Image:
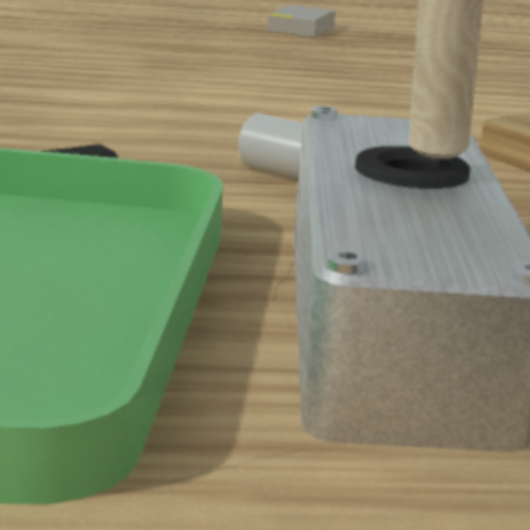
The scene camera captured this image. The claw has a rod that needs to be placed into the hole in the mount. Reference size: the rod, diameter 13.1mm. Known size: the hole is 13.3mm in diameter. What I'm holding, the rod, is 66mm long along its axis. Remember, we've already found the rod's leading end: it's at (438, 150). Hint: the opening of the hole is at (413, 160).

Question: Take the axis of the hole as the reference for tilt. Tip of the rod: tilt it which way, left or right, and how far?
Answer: 2.8° to the left
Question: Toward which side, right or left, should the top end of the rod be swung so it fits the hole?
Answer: right
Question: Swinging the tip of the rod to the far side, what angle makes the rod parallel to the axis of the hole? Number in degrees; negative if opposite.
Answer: -4.5
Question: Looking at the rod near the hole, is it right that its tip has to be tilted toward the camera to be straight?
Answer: Yes
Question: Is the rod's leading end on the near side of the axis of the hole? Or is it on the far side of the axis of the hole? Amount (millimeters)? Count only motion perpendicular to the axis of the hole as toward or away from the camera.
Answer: 2 mm to the near side
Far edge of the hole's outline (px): (414, 153)
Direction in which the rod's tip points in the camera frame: [-0.01, 0.84, 0.54]
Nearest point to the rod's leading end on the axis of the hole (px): (415, 145)
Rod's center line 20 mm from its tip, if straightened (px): (451, 56)
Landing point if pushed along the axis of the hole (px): (436, 166)
